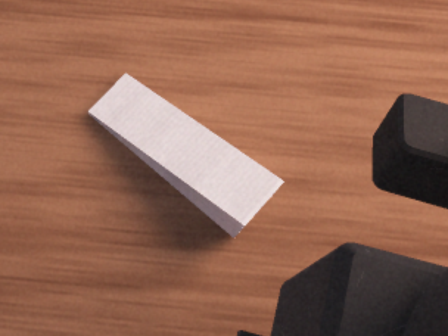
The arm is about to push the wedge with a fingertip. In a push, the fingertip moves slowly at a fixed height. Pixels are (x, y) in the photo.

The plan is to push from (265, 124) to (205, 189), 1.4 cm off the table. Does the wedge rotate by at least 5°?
Yes.
